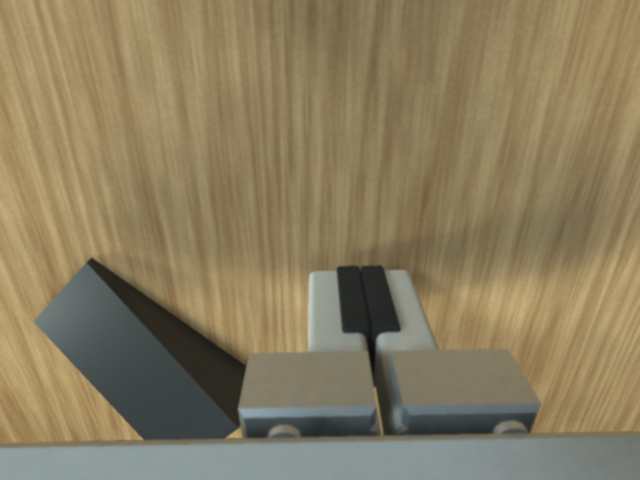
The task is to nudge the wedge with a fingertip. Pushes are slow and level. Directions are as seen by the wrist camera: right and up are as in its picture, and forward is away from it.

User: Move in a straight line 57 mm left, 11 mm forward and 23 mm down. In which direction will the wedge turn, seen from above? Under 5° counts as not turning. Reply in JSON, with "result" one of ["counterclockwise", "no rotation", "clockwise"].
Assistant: {"result": "no rotation"}

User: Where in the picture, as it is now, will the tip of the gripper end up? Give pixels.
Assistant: (174, 360)

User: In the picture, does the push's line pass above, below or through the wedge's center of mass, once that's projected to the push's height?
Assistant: Through it
